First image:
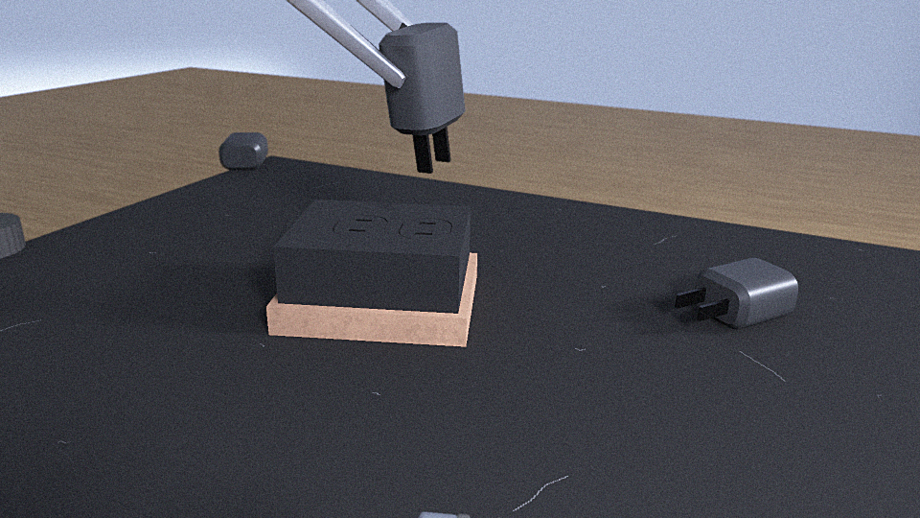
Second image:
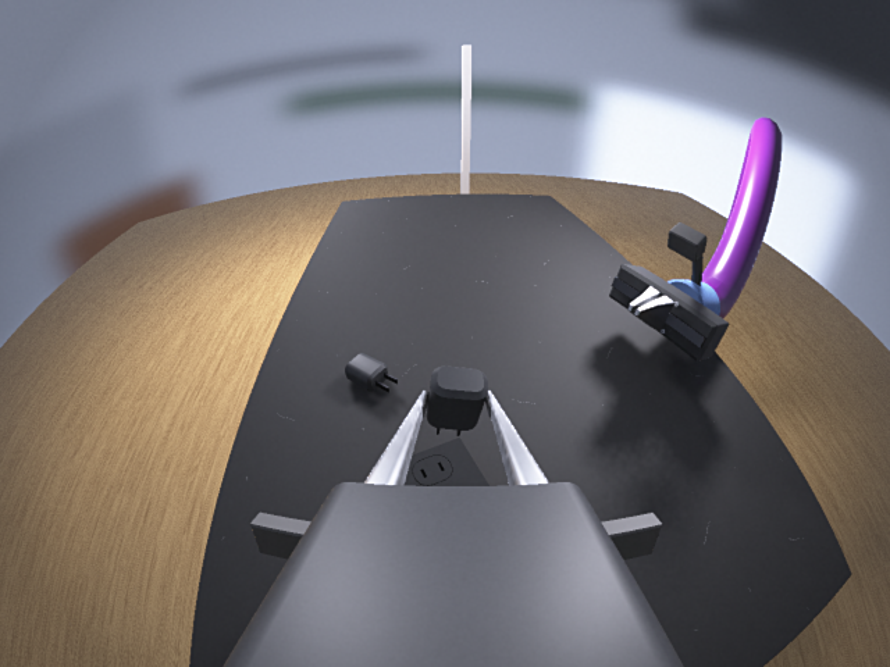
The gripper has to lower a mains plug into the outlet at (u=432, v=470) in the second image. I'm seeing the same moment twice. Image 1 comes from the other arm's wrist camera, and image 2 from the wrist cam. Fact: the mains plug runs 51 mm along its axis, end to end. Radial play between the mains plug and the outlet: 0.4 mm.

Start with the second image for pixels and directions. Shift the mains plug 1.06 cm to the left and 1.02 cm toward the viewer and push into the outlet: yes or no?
No. Tilt the mains plug's rear end 6.9 degrees to the left and 4.2 degrees away from the viewer, pivoting on its tip. Roll it 26.3 degrees anticlockwise, as seen from its rear end. Then make that move, and guide it straight in.
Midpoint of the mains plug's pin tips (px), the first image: (434, 167)
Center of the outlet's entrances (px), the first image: (425, 228)
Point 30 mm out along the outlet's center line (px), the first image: (425, 158)
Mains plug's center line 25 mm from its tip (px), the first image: (426, 102)
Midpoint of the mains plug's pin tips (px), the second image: (448, 431)
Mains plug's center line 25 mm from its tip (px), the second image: (453, 408)
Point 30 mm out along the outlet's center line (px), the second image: (430, 445)
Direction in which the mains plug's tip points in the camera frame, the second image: [-0.12, 0.74, 0.67]
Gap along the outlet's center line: 3.03 cm
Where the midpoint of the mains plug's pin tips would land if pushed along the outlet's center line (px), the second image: (447, 456)
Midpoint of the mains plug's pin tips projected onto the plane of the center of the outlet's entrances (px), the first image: (434, 240)

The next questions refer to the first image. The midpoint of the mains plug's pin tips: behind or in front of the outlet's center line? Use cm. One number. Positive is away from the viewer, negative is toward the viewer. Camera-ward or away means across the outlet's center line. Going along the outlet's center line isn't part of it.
-1.43

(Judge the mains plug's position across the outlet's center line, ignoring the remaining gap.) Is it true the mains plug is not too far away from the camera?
Yes

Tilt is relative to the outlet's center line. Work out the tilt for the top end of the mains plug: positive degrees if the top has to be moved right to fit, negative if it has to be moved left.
+7.1°

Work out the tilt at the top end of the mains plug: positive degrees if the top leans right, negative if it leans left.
-7.1°
